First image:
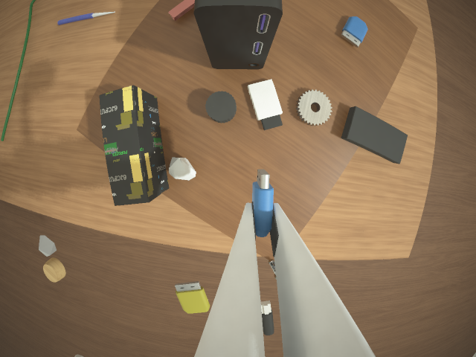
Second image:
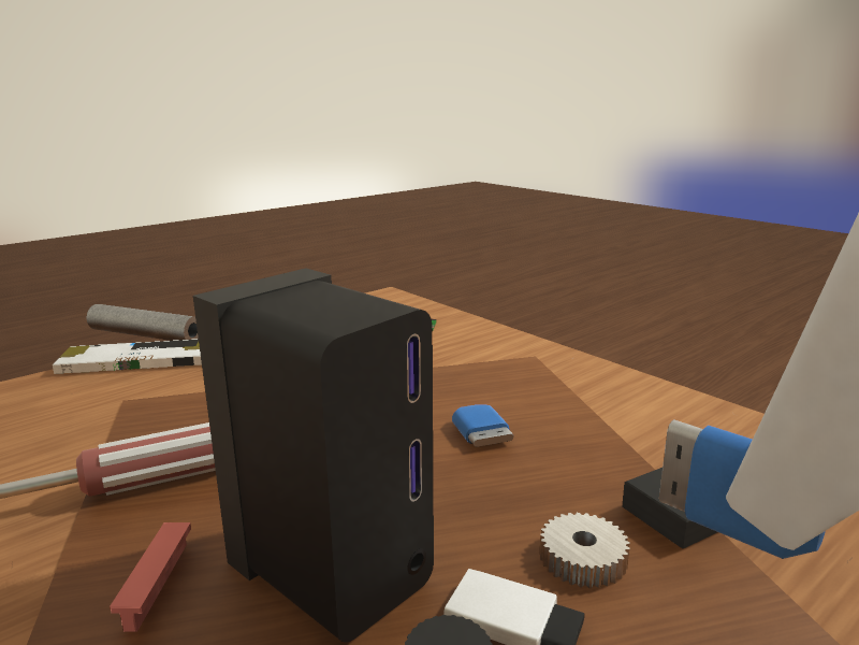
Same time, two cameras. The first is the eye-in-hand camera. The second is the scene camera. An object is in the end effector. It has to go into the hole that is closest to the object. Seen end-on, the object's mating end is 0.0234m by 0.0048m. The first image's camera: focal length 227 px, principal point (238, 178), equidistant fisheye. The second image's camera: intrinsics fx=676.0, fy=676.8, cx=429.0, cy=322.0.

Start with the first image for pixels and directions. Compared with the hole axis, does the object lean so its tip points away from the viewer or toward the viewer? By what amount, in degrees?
0 degrees
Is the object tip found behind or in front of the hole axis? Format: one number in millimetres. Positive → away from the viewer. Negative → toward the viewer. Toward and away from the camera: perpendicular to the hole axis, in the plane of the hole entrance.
-0.1
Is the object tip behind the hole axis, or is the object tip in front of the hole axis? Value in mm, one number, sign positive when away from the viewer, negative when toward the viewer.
-0.1
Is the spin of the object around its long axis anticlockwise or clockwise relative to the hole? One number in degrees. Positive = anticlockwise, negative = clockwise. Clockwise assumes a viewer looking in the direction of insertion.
0
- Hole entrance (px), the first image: (263, 24)
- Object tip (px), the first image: (263, 171)
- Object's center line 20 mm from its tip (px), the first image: (261, 205)
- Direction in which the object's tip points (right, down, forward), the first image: [0.01, -0.99, -0.16]
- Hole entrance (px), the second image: (413, 368)
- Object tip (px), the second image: (666, 461)
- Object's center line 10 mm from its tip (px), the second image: (705, 475)
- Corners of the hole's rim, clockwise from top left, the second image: (407, 338), (418, 334), (419, 397), (409, 402)
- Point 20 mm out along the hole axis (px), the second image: (459, 385)
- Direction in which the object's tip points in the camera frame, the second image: [-0.73, -0.22, 0.64]
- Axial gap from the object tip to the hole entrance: 88.9 mm
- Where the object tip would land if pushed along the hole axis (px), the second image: (413, 368)
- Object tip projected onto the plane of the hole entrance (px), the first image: (263, 24)
